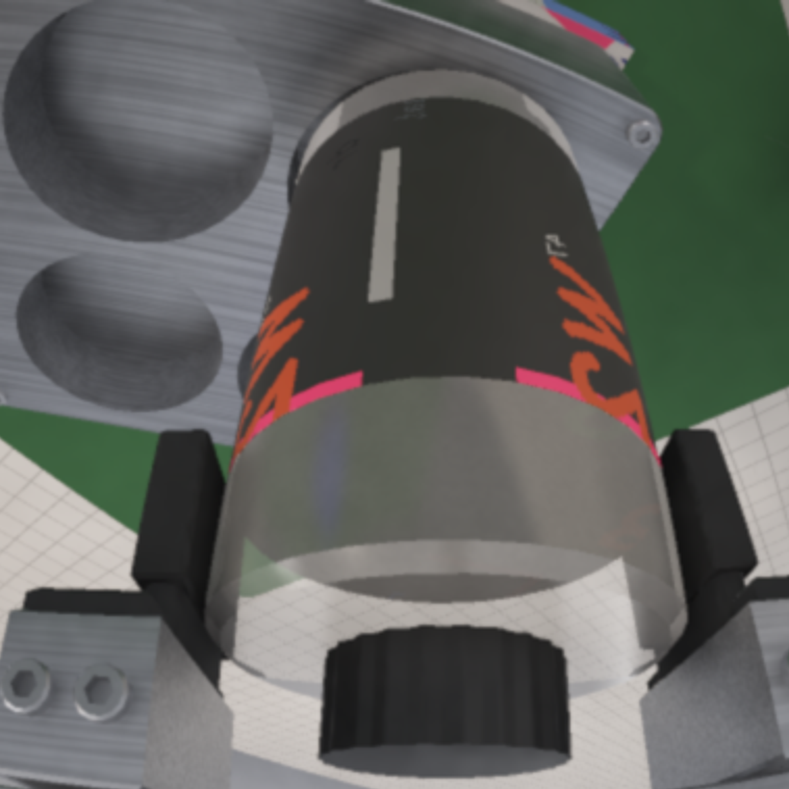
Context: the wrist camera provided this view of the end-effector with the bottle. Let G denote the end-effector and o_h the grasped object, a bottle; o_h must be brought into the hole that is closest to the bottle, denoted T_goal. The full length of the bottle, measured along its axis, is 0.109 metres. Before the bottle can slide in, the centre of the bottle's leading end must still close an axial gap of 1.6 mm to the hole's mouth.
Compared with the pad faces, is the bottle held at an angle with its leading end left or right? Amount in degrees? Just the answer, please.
right, 3°
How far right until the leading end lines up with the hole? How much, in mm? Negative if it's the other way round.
-2.8
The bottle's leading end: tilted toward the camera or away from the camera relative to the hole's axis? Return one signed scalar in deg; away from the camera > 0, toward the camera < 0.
-2
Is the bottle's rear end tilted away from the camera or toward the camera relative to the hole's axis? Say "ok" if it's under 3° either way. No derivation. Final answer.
ok
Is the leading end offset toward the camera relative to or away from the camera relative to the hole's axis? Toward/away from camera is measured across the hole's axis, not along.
toward
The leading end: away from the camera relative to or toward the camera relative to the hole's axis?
toward
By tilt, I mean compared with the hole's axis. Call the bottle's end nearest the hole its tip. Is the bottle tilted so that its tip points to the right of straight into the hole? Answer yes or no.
yes
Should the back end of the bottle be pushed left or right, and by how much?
Right, 3°
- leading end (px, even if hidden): (439, 190)
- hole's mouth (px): (426, 197)
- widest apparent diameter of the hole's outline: 276 px
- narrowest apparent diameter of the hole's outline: 229 px
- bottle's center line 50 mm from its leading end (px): (443, 366)
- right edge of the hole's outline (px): (563, 188)
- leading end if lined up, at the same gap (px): (426, 201)
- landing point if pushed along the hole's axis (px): (438, 187)
